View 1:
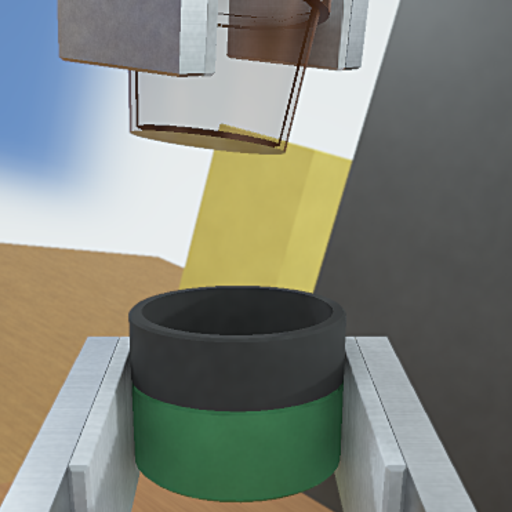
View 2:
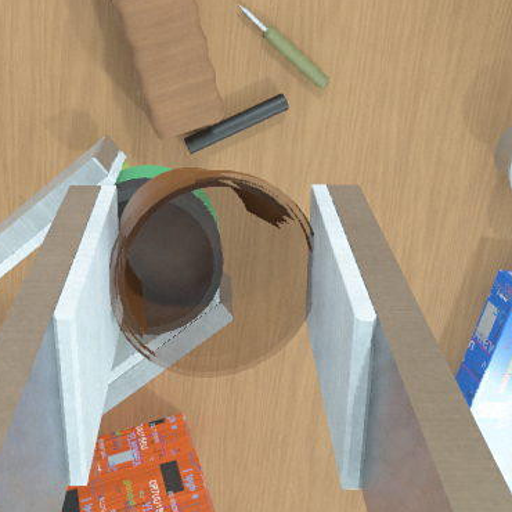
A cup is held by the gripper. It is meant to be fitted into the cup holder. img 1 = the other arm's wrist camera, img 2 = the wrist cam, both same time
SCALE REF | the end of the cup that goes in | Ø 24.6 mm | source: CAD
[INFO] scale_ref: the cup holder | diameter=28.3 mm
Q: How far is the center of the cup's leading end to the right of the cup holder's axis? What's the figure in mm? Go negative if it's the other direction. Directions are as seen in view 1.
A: -4.3

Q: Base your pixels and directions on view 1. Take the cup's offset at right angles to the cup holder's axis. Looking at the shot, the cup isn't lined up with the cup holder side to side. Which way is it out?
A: Left

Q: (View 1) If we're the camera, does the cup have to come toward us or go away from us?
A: toward us

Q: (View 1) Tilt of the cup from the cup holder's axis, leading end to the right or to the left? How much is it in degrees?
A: 7° left

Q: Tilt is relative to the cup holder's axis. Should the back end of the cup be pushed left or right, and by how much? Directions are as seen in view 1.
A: Left, 7°

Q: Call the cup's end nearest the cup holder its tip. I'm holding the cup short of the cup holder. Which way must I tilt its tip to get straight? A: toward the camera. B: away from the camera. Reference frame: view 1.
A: B

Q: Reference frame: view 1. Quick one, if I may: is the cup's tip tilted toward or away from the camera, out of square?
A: Toward
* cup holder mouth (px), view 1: (237, 308)
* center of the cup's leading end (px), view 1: (207, 143)
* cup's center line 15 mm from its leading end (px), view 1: (219, 42)
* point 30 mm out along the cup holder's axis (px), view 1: (236, 95)
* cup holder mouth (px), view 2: (145, 263)
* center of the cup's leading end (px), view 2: (187, 235)
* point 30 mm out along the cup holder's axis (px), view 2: (139, 319)
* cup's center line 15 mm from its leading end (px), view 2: (206, 262)
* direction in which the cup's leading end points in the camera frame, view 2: [-0.19, -0.28, 0.94]
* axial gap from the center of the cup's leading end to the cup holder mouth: 22.9 mm
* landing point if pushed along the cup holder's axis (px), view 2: (186, 203)
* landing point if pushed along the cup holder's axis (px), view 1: (209, 286)
